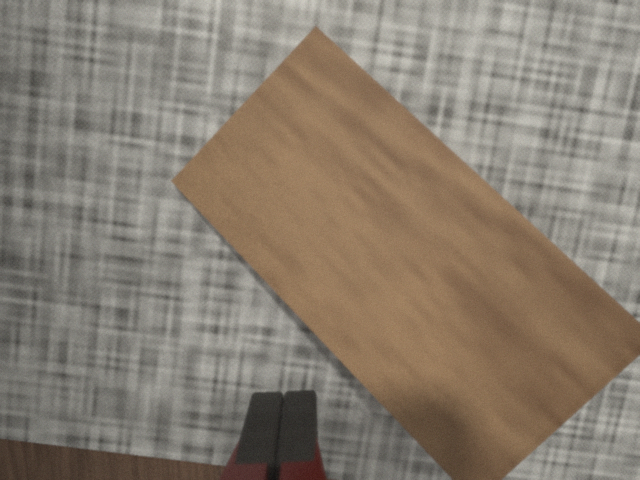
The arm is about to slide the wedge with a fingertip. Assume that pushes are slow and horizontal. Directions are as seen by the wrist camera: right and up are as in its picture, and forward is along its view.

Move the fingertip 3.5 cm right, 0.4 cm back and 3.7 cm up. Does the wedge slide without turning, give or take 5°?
Yes.

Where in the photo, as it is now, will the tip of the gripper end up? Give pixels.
(413, 293)

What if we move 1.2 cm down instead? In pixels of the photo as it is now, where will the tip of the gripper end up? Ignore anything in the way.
(285, 463)
